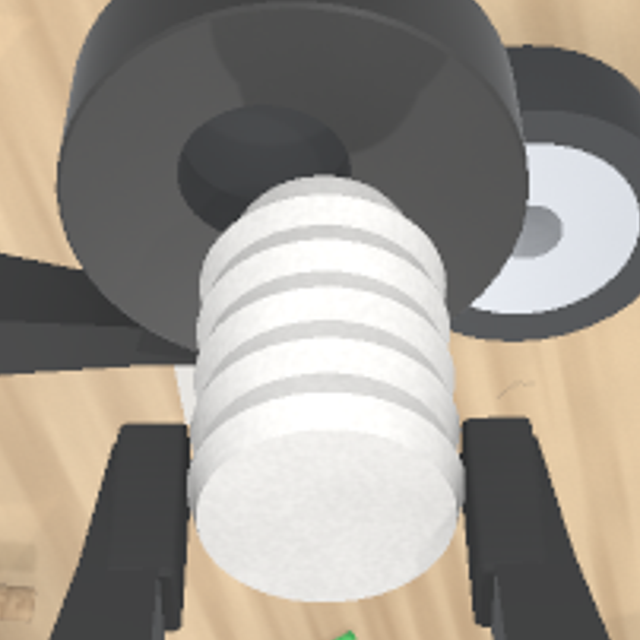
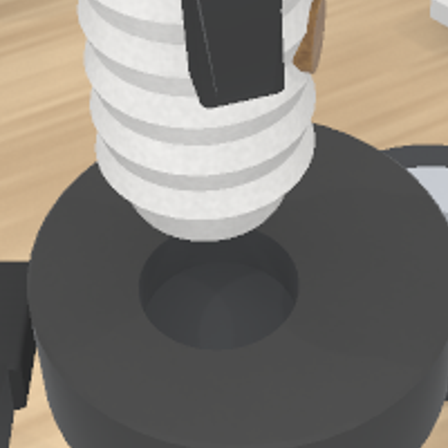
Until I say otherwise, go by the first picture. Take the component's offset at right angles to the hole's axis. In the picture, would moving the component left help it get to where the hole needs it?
Yes
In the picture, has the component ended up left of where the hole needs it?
No
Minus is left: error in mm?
6.3 mm
